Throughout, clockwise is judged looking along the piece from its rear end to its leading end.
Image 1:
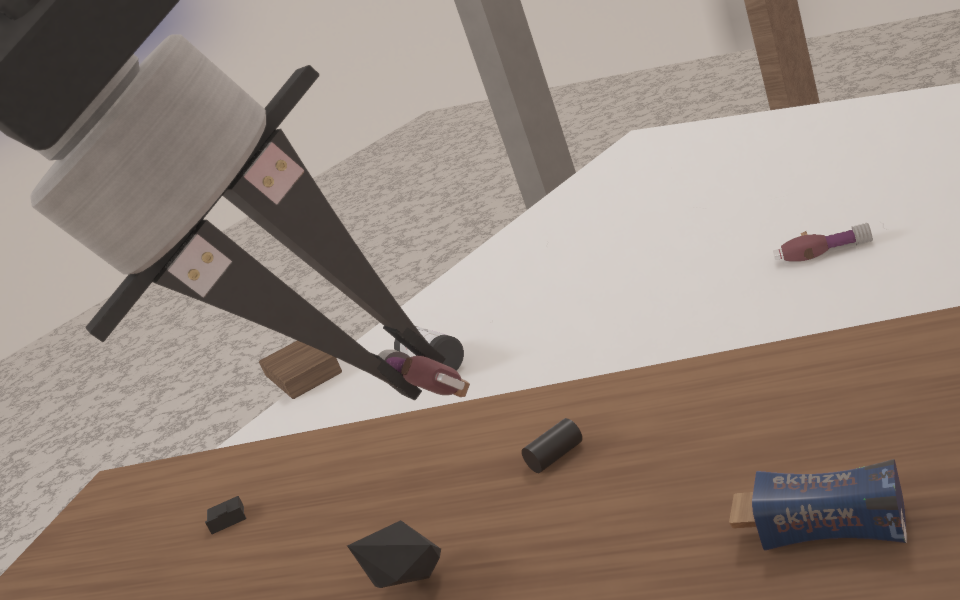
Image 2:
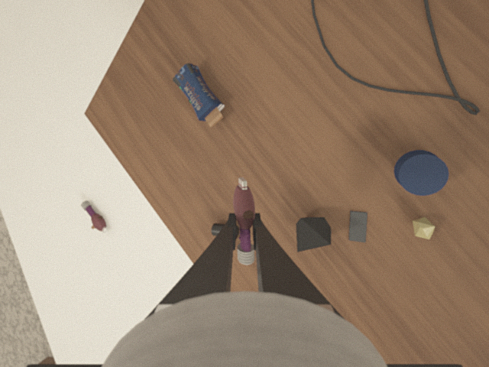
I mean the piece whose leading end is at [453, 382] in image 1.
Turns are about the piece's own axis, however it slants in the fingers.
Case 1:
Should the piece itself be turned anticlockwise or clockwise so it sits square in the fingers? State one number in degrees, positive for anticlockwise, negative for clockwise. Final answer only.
15.5
